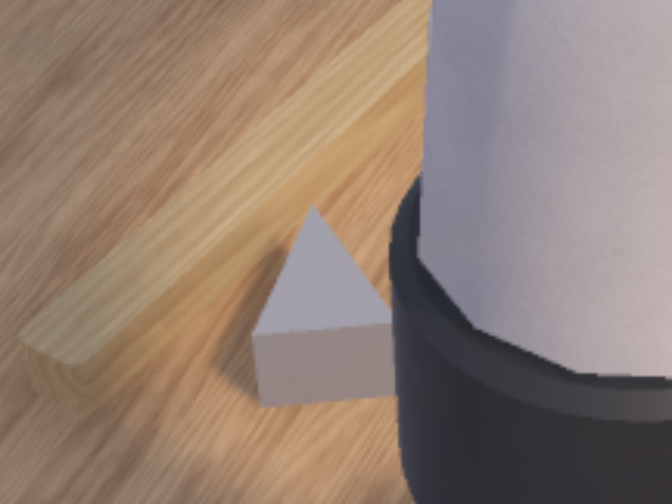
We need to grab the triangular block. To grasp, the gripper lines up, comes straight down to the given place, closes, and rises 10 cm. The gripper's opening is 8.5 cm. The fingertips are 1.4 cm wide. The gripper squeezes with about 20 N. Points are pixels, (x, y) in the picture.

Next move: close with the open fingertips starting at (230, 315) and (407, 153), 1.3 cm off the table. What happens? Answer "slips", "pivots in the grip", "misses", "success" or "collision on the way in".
slips
